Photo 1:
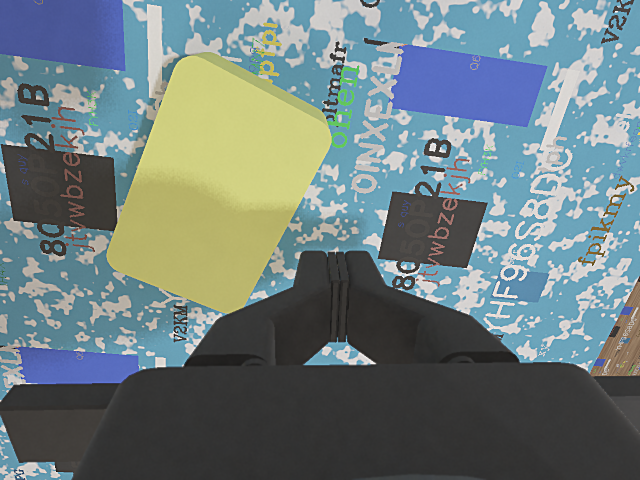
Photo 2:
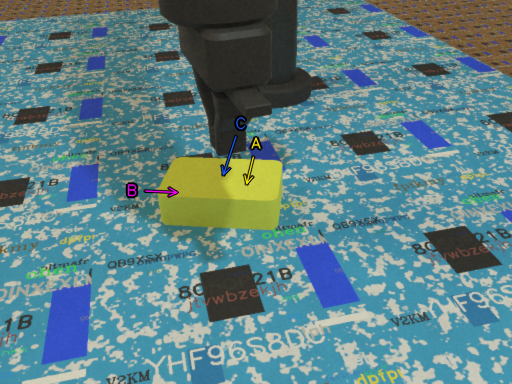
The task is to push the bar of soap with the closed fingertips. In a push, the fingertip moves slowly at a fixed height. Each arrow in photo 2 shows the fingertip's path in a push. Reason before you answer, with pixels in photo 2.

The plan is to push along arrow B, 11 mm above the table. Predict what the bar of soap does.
Center of mass: [223, 191]
Path: [145, 191] to [177, 192]
The line of the push goes through the center of mass.
That leaves almost no lever to turn it.
Answer: It slides along with almost no turn.
